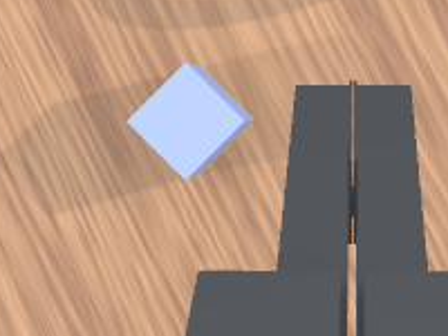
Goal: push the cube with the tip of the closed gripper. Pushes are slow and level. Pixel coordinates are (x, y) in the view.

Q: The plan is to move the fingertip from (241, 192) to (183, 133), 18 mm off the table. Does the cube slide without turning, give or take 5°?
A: No
